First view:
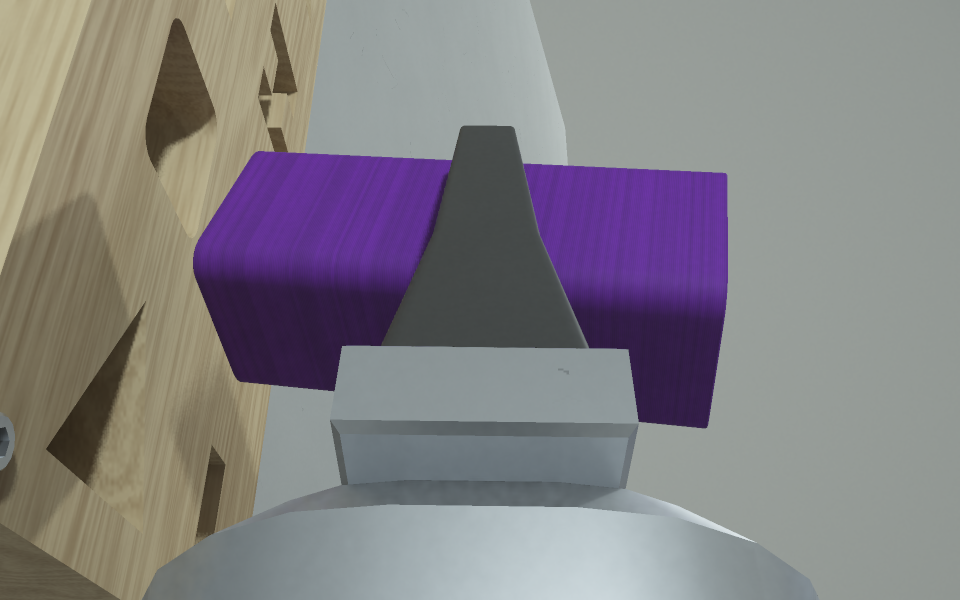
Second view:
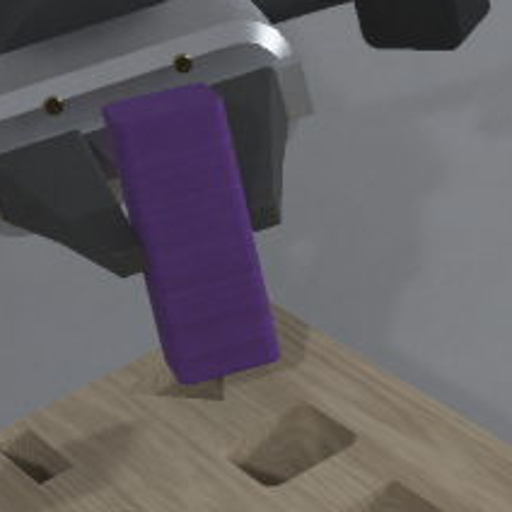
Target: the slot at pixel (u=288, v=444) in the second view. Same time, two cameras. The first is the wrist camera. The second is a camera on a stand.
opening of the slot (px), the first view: (185, 131)
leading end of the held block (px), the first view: (250, 266)
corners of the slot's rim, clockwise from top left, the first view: (176, 5), (219, 123), (193, 248), (140, 141)
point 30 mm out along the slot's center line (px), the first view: (379, 133)
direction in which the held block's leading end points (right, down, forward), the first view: [-0.98, -0.08, 0.19]
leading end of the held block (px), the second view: (222, 359)
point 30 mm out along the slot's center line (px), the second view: (255, 337)
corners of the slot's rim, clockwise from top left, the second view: (213, 450), (304, 400), (363, 438), (270, 491)
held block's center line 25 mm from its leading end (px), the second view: (198, 260)
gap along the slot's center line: 13.8 mm
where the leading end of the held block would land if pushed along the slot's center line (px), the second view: (237, 406)
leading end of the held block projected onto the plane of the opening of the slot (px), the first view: (151, 265)
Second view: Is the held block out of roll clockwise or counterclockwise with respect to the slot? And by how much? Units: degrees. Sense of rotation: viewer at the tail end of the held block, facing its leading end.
16° clockwise
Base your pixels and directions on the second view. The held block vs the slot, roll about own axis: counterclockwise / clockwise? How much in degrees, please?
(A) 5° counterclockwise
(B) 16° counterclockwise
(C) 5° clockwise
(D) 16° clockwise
D
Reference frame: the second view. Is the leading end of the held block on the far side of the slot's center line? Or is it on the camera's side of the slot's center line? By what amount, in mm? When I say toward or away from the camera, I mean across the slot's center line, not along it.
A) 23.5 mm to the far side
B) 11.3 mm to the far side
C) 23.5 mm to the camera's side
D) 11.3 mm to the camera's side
A
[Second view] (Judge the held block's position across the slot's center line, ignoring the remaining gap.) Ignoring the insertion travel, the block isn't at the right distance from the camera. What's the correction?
Bring it closer to the camera.
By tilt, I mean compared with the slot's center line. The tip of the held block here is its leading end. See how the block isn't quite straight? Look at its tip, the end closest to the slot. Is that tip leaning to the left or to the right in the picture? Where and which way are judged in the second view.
Left
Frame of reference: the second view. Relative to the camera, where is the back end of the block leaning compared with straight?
Away from the camera
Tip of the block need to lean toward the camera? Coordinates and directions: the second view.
No
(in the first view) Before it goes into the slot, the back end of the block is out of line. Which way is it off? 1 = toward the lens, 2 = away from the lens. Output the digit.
1
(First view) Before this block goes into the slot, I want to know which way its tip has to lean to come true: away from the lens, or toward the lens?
Toward the lens
